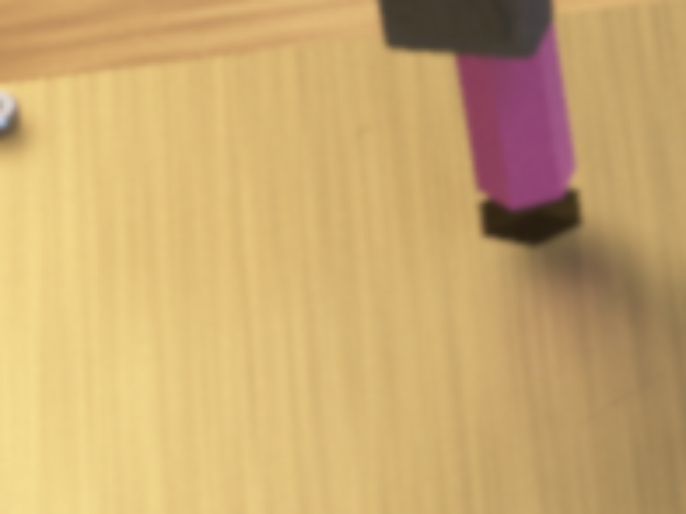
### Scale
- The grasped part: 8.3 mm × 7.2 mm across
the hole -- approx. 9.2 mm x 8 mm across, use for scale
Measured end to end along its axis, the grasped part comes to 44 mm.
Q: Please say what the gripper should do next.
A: Roll the grasped part 20° counterclockwise, as seen from its top. Then slide it straight in.
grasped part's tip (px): [526, 181]
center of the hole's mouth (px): [531, 213]
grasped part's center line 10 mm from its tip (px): [510, 78]
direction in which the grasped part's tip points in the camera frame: [0.05, 0.74, 0.68]
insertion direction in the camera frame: [0.05, 0.74, 0.68]
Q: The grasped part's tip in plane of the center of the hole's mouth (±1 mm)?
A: no
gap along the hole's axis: 3.4 mm
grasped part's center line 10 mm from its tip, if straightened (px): [510, 78]
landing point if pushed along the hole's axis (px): [532, 215]
